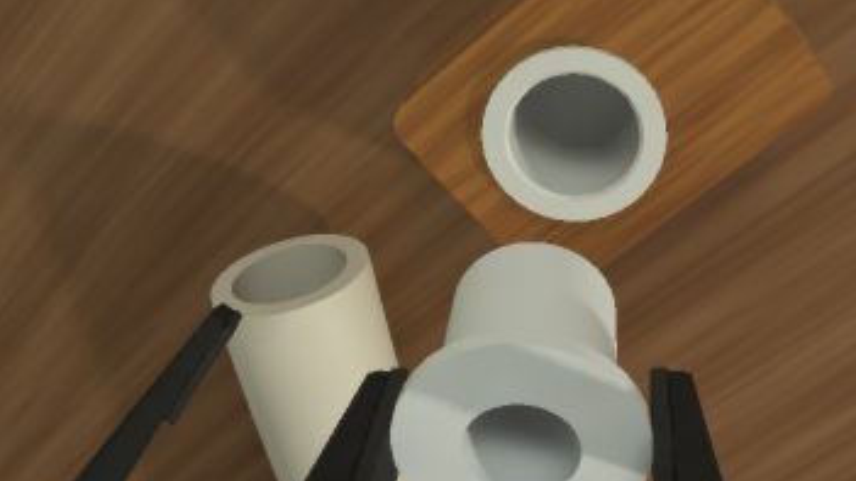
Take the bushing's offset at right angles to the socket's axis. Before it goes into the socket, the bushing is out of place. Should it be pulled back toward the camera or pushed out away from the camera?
Pushed out

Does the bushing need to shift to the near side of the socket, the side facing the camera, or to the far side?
far

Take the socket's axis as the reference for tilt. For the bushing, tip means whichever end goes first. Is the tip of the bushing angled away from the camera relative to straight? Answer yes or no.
no

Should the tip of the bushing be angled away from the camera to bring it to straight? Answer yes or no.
yes

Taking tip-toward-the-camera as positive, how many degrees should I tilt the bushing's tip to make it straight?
-2 degrees

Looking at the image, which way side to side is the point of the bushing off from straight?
Left

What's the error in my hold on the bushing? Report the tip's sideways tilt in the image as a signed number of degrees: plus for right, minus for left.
-2°

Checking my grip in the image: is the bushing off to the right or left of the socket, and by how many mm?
Left, 1.9 mm

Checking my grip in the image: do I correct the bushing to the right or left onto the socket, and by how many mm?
Right, 1.9 mm

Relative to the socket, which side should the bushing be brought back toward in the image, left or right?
Right
